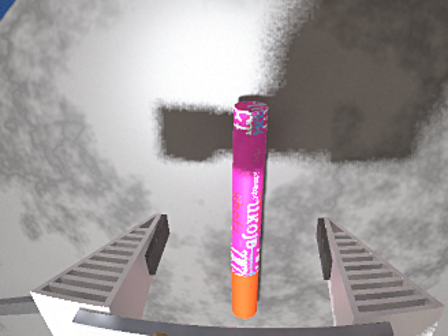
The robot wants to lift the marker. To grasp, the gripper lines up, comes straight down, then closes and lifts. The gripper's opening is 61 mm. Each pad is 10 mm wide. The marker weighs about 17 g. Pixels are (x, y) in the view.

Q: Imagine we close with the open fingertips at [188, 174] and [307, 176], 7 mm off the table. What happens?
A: It's held firmly, and lifts cleanly.
